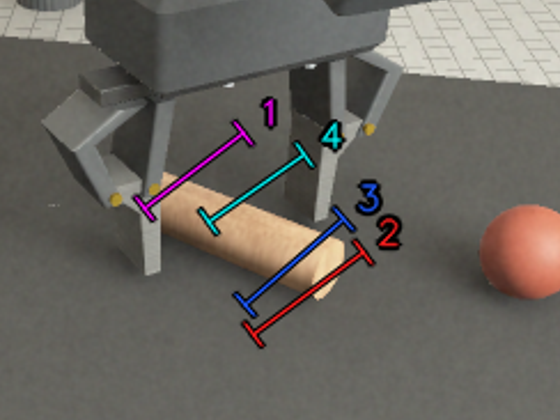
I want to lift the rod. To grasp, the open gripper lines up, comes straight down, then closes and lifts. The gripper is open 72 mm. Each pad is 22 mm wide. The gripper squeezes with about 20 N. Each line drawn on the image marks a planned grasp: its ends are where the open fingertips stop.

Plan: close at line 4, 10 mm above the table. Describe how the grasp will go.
A finger hits the rod on the way in.
